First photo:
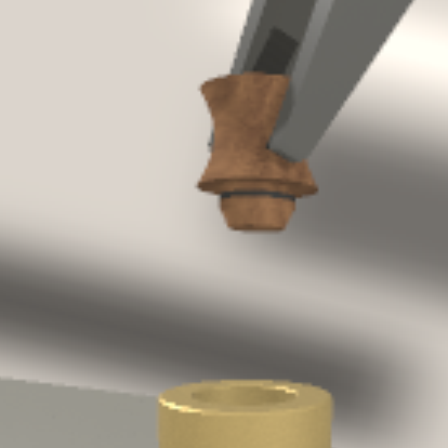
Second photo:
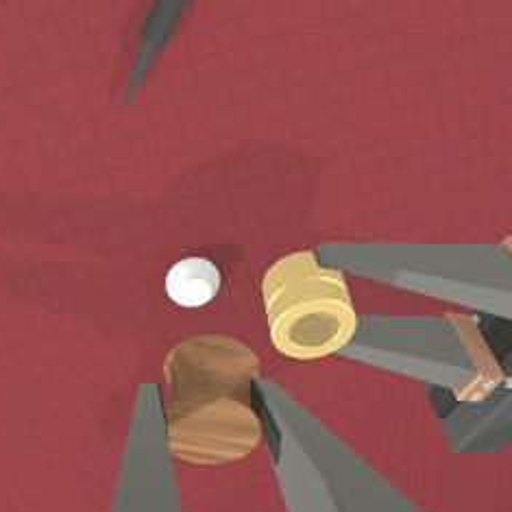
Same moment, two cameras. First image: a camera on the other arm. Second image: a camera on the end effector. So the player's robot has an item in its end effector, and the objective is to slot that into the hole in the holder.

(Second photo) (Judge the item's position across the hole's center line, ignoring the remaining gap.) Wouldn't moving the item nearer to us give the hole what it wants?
No
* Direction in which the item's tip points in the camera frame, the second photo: [0.15, -0.55, 0.82]
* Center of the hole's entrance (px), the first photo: (245, 394)
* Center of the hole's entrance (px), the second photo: (314, 330)
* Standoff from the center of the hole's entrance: 2.54 cm
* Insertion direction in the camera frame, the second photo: [0.03, -0.65, 0.76]
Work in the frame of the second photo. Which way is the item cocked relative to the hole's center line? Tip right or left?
Right
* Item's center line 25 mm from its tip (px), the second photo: (209, 420)
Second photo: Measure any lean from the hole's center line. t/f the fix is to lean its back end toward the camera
false
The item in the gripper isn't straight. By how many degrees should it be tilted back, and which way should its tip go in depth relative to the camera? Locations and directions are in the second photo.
8°, tip toward the camera
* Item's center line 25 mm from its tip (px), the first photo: (259, 107)
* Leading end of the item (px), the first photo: (256, 228)
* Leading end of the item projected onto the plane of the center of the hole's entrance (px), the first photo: (257, 354)
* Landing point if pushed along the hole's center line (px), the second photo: (205, 283)
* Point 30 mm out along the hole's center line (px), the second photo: (332, 406)
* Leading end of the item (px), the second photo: (212, 350)
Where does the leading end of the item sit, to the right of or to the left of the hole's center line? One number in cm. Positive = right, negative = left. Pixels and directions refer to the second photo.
-3.01
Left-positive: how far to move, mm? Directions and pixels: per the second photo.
-30.1 mm
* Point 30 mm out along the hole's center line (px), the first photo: (243, 206)
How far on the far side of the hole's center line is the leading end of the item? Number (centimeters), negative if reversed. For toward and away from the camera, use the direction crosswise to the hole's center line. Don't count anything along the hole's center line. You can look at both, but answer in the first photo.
4.24
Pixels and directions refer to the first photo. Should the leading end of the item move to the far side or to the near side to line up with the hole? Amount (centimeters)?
Near side, 4.24 cm
